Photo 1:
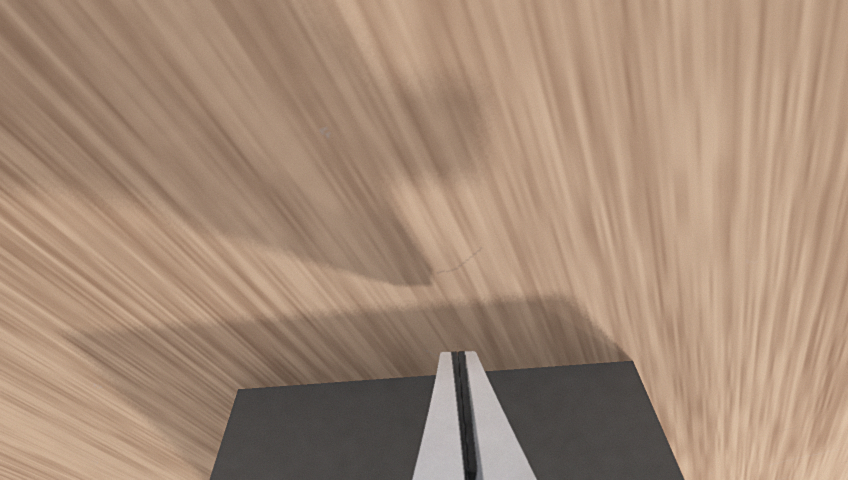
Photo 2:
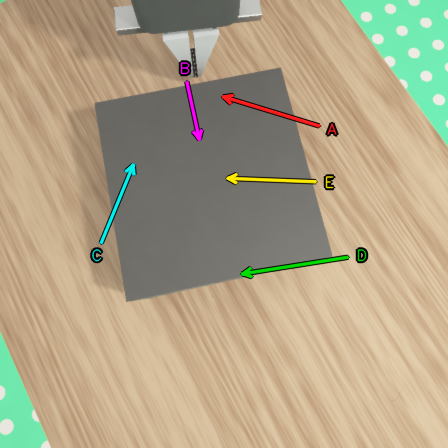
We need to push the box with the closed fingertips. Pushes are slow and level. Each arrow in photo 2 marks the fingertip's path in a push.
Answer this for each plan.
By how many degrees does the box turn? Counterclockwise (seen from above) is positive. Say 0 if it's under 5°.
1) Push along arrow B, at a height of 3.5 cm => 0
